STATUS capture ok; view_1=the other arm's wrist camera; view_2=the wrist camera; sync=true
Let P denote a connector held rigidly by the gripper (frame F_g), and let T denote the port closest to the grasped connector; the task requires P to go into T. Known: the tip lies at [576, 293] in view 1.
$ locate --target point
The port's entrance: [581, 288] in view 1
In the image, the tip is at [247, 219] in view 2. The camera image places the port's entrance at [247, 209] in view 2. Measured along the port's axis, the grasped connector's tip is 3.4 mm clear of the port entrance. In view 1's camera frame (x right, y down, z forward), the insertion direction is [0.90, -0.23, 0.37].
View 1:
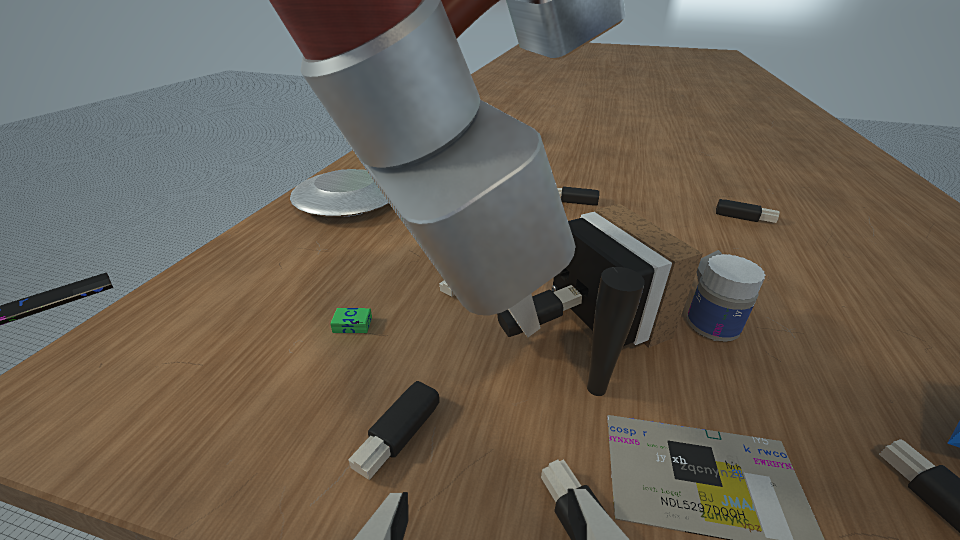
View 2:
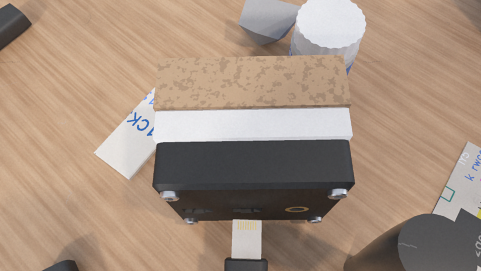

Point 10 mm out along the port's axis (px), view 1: [568, 292]
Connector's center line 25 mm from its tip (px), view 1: [542, 308]
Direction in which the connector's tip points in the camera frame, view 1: [0.91, -0.33, 0.26]
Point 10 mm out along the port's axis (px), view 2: [247, 235]
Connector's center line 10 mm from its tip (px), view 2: [246, 245]
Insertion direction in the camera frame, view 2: [-0.01, -0.91, 0.41]
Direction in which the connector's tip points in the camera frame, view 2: [0.03, -0.96, 0.27]
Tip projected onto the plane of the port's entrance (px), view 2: [246, 211]
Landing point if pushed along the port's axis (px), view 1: [581, 292]
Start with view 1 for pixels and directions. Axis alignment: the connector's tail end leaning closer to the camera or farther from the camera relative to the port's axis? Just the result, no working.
Farther
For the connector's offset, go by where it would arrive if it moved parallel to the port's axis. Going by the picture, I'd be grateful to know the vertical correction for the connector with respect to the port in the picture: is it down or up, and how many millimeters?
Up, 2.4 mm
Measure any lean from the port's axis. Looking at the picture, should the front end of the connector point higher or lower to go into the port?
lower
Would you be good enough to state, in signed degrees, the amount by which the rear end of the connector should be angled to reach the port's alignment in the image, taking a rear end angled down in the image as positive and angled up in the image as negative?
-4°
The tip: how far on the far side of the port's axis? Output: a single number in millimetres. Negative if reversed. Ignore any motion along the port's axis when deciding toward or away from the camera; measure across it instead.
2.5
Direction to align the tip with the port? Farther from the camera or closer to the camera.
Closer
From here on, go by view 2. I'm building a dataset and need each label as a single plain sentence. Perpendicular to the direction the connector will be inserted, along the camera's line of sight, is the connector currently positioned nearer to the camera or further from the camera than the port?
It is positioned further from the camera.
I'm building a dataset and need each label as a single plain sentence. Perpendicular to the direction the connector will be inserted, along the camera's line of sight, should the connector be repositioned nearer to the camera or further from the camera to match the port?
It should be repositioned nearer to the camera.
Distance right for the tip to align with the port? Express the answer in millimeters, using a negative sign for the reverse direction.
0.1
